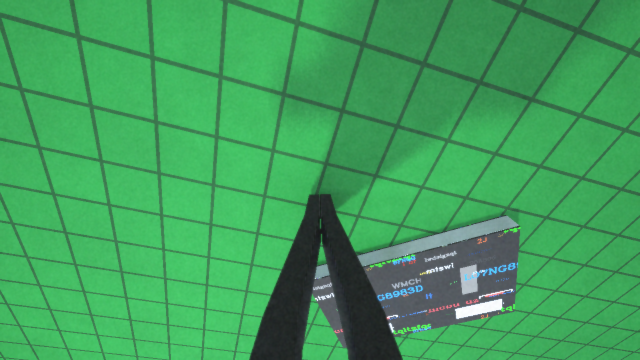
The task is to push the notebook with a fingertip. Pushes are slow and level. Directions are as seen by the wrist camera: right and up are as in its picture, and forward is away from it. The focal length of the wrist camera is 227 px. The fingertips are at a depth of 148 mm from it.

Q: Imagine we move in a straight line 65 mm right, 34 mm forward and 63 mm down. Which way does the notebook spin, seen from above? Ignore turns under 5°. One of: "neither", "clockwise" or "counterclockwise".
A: neither

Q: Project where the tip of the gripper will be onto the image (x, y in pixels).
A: (400, 280)

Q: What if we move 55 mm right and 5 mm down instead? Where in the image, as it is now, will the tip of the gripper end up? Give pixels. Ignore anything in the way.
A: (404, 215)
